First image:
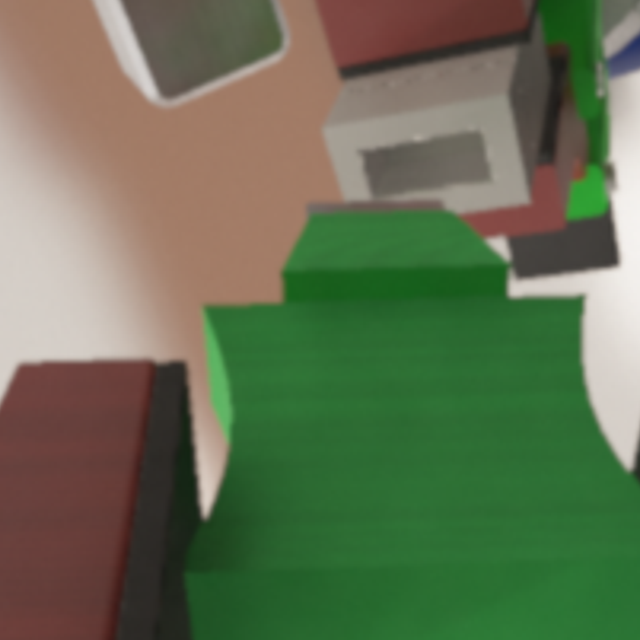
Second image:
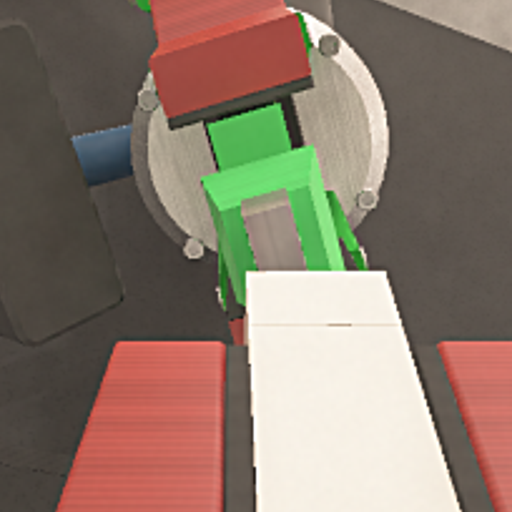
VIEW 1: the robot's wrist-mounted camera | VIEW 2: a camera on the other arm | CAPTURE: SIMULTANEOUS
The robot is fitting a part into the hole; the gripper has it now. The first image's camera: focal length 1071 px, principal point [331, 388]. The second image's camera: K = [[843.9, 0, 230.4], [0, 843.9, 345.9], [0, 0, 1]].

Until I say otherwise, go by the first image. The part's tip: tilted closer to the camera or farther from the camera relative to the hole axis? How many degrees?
Farther, 7°
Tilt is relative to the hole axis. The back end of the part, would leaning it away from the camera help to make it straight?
Yes
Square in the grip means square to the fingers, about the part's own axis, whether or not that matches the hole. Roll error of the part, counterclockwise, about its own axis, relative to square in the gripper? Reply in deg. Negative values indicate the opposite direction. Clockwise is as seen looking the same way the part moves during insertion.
0
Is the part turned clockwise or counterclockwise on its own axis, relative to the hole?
Clockwise
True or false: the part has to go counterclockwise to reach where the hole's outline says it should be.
True.
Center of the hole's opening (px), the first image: [425, 165]
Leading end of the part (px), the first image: [373, 225]
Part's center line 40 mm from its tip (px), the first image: [422, 531]
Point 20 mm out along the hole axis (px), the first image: [390, 272]
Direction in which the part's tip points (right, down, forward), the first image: [-0.04, -0.60, 0.80]
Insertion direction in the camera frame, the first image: [0.22, -0.63, 0.75]
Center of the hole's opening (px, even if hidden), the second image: [309, 361]
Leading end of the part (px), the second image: [280, 263]
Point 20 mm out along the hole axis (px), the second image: [293, 255]
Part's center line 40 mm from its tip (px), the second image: [269, 199]
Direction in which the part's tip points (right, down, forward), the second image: [-0.01, 0.33, -0.94]
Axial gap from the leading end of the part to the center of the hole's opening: 14.3 mm
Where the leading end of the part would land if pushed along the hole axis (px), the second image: [290, 341]
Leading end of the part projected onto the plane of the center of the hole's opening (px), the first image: [400, 152]
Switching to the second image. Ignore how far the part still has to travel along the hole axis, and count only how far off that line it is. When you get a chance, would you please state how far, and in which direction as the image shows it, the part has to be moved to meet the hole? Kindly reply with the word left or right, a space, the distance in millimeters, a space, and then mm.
right 1.5 mm
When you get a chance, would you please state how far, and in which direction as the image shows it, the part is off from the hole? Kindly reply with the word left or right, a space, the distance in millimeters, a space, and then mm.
left 1.5 mm
